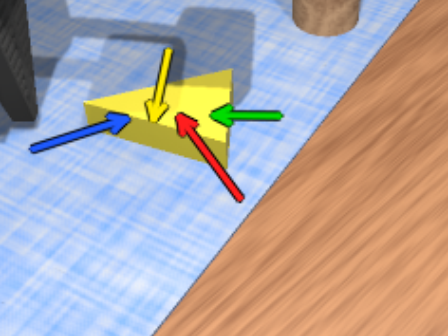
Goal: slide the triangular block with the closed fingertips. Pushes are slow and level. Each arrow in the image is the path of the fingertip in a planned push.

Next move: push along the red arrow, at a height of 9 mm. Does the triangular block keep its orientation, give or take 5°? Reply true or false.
false
